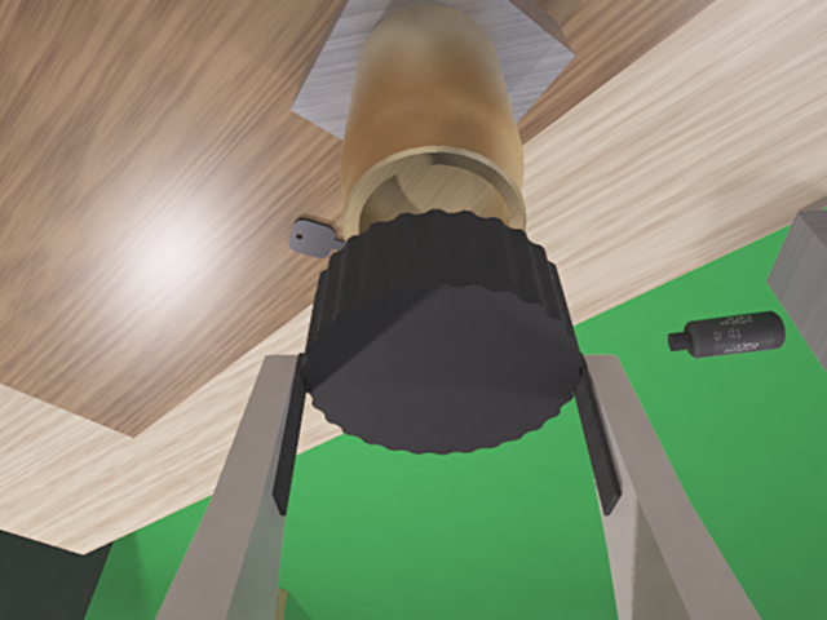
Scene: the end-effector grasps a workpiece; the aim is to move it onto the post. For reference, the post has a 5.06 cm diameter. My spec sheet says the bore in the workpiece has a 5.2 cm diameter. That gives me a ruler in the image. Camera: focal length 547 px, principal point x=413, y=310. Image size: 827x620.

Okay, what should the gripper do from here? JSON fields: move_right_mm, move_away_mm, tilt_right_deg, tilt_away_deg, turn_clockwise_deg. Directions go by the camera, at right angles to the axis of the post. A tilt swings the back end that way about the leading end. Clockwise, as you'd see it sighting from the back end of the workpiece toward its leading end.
{"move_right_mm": -0.1, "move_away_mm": 0.2, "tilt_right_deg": 0, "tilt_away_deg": 0, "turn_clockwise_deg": 0}
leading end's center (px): x=437, y=310
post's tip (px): x=434, y=231
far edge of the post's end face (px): x=436, y=295
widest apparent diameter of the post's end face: 178 px
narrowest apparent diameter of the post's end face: 143 px
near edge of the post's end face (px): x=430, y=152
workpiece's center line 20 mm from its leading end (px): x=440, y=378
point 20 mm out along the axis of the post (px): x=436, y=281
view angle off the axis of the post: 38°
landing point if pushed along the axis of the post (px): x=434, y=231
